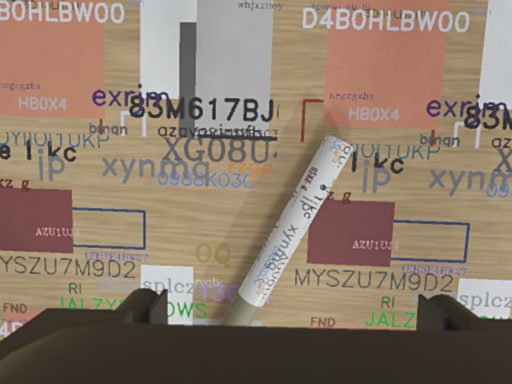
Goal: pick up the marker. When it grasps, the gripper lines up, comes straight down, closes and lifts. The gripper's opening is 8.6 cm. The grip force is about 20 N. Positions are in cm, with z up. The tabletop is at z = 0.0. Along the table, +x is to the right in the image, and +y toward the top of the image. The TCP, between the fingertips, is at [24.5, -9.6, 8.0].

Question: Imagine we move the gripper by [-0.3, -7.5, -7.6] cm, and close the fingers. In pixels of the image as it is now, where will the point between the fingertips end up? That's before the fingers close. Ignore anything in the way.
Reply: [275, 374]

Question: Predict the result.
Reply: The fingers miss it, and close on air.

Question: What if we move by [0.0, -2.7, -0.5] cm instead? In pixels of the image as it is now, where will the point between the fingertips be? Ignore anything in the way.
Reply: [289, 376]

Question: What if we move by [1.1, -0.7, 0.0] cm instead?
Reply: [323, 333]

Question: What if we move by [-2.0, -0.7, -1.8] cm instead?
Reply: [237, 307]

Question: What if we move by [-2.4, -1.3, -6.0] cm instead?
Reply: [235, 283]

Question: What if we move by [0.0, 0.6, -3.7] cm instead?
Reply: [285, 262]

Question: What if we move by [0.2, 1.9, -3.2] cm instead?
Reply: [289, 236]

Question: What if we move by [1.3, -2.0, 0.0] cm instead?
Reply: [327, 367]
